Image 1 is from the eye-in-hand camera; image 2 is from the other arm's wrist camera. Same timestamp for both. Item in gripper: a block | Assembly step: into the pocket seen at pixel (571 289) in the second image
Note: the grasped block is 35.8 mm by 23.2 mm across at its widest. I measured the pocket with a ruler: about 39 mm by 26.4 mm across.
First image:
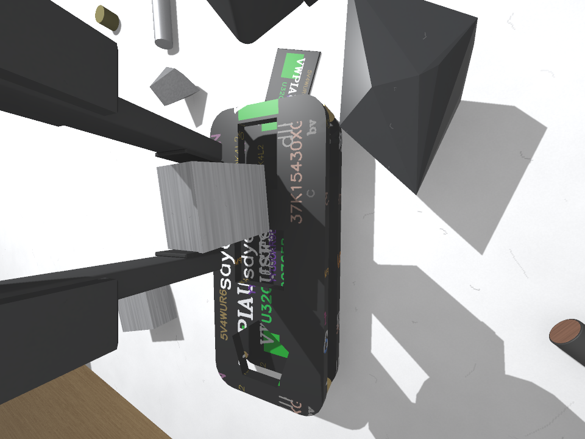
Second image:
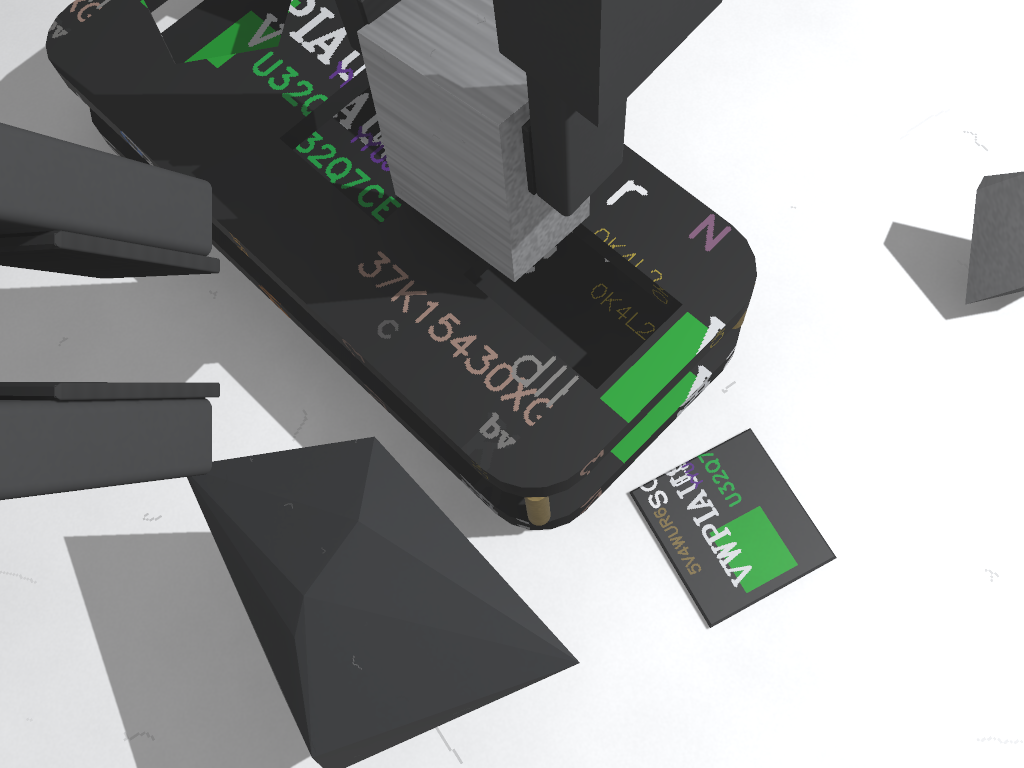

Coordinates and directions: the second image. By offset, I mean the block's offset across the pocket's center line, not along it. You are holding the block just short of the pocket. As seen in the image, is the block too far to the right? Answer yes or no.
No
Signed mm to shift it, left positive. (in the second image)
-15.4 mm
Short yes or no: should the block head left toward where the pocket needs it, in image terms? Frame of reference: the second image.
No
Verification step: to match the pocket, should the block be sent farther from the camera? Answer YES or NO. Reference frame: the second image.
NO
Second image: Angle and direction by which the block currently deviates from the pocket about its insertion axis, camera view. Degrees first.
2° counterclockwise
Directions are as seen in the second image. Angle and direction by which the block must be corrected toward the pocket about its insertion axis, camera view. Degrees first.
2° clockwise
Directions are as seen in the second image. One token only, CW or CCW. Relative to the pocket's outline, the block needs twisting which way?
CW
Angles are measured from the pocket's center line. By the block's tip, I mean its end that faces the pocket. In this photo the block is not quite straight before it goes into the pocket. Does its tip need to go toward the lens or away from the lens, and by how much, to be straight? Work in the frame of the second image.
Away from the lens, 8°
